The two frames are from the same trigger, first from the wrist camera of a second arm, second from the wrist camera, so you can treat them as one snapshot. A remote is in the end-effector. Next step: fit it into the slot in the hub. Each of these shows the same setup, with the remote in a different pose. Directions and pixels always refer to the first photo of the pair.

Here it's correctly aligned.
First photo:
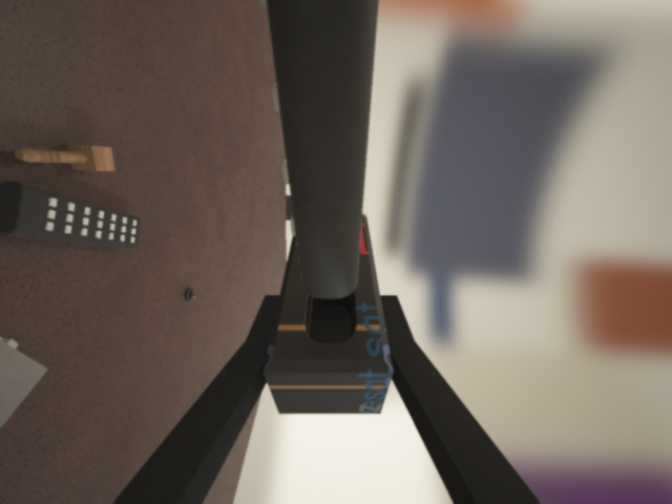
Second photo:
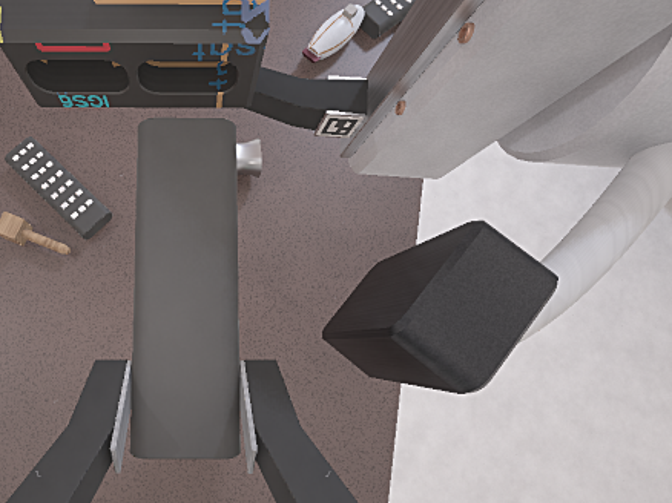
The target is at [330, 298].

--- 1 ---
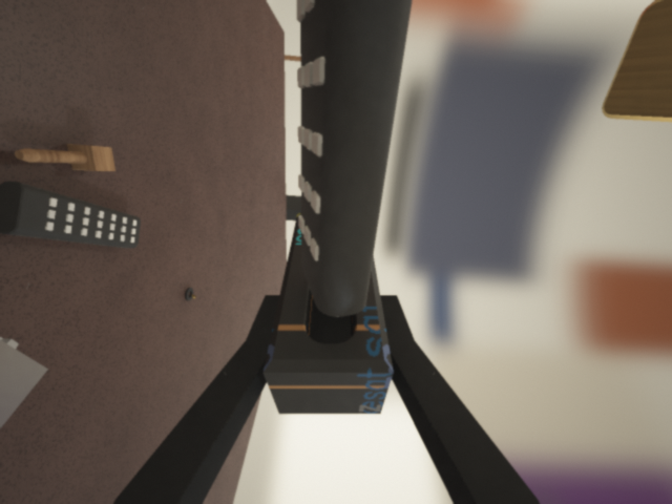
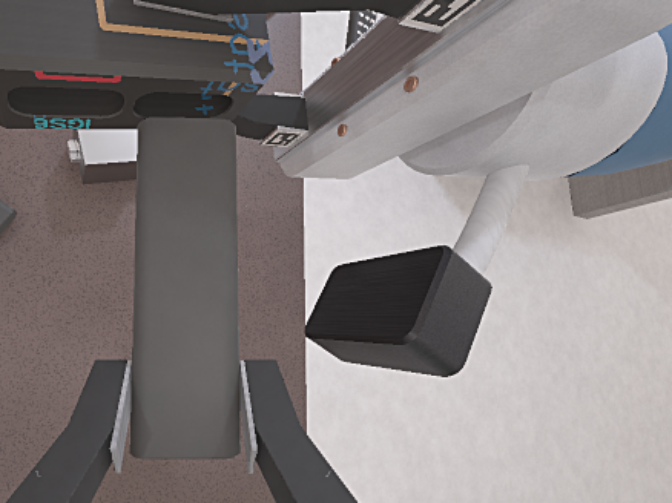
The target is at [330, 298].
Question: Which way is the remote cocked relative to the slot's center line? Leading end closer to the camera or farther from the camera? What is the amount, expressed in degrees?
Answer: closer, 10°
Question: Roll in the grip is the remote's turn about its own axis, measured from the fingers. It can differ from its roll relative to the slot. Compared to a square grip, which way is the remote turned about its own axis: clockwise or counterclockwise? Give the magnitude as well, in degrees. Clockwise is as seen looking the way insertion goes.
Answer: clockwise, 1°
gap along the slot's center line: 7 mm

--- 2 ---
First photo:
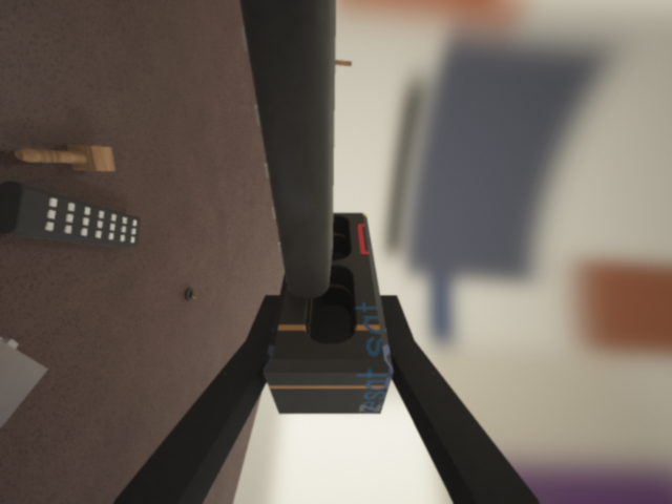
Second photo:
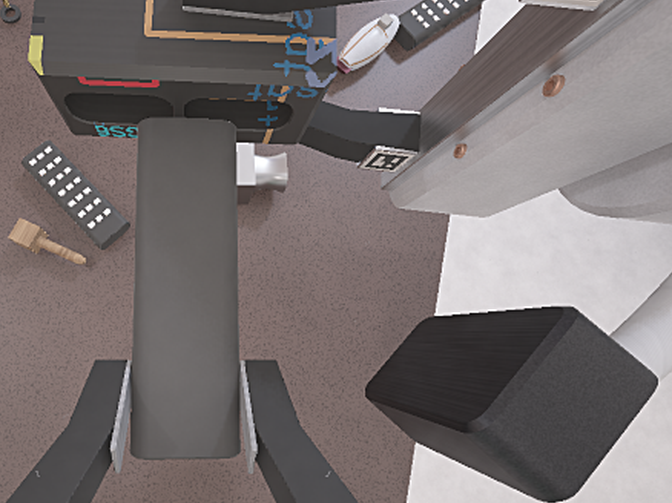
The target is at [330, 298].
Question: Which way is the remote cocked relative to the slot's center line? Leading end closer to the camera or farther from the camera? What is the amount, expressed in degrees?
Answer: farther, 3°
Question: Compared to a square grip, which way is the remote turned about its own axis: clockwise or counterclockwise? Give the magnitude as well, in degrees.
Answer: clockwise, 3°
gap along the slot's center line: 1 mm

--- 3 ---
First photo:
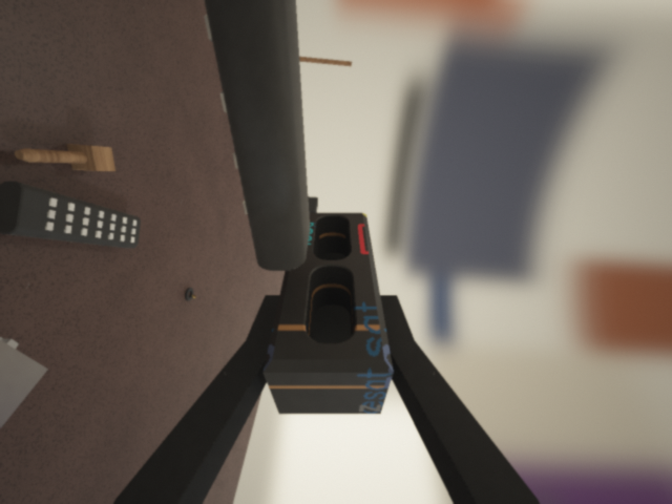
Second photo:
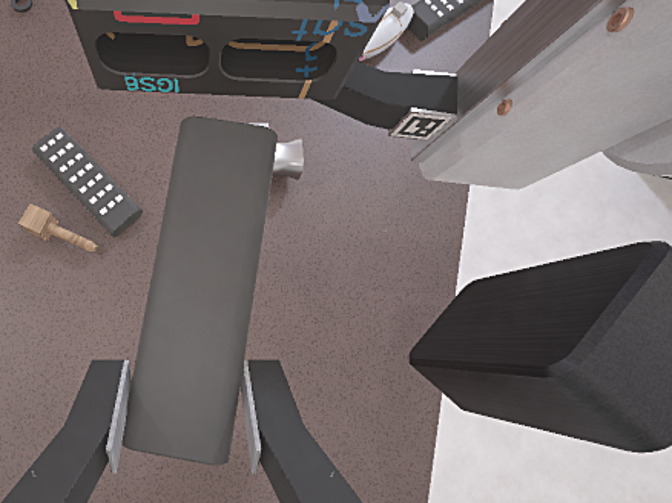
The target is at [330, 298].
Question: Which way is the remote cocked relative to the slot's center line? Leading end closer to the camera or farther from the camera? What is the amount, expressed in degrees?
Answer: closer, 7°
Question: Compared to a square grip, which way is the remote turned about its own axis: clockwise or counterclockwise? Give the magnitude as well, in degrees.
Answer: counterclockwise, 1°
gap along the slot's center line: 13 mm

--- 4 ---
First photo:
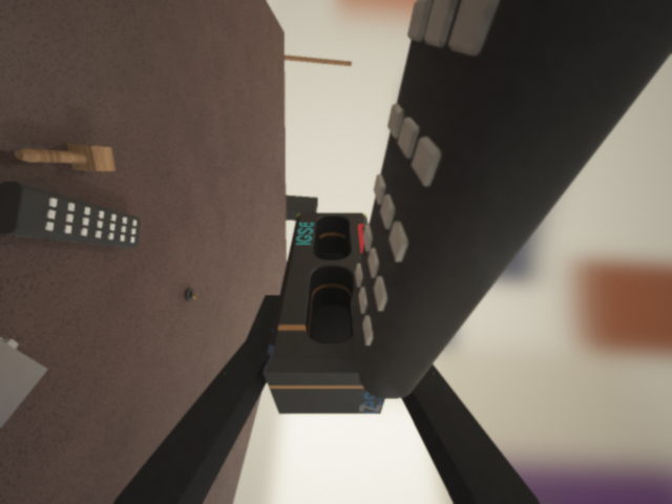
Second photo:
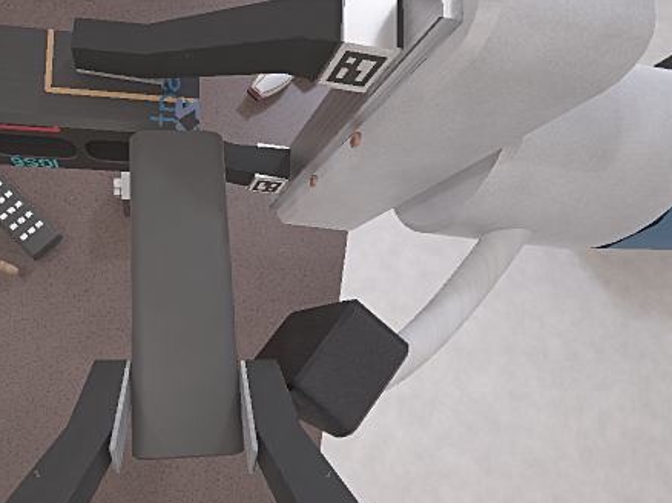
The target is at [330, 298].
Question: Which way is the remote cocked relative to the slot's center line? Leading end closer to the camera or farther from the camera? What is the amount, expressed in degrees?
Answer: farther, 1°
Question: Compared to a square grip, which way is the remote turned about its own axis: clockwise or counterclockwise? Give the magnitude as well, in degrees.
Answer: clockwise, 4°
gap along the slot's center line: 2 mm

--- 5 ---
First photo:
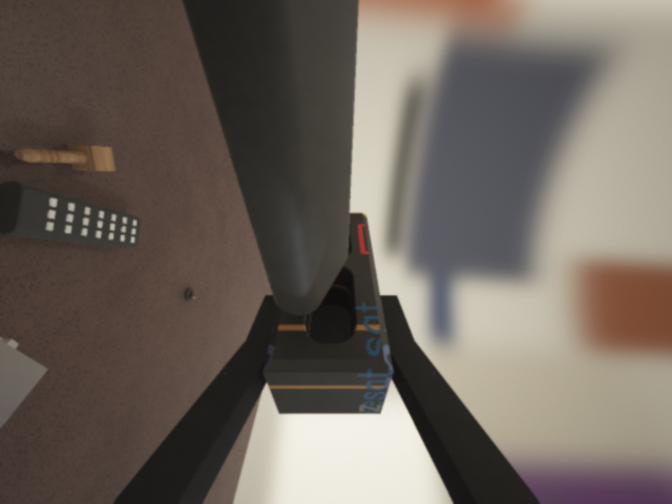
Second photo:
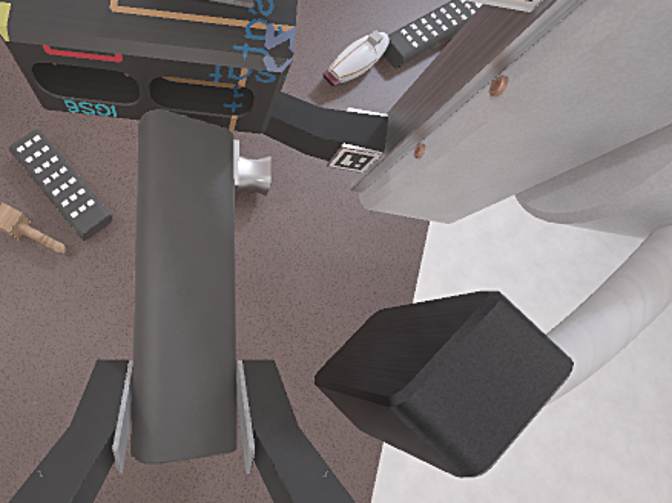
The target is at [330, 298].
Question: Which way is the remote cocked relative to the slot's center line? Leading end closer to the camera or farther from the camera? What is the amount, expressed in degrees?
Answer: farther, 6°
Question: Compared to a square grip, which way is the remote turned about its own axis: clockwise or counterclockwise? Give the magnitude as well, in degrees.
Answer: clockwise, 27°
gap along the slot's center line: 7 mm
